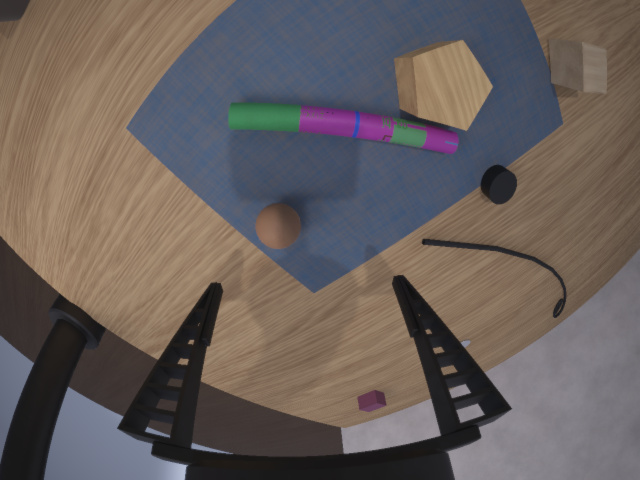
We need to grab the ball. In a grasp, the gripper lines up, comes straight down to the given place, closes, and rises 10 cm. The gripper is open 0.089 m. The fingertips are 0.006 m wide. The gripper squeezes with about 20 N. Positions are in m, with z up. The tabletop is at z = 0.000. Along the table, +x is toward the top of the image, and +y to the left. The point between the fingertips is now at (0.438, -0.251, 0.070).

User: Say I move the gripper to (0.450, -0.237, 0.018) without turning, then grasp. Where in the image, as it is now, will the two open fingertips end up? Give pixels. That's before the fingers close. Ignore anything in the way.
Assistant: (214, 215) and (351, 210)

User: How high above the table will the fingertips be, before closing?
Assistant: 0.018 m

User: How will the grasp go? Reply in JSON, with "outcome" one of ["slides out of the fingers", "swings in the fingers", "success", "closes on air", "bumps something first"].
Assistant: {"outcome": "slides out of the fingers"}
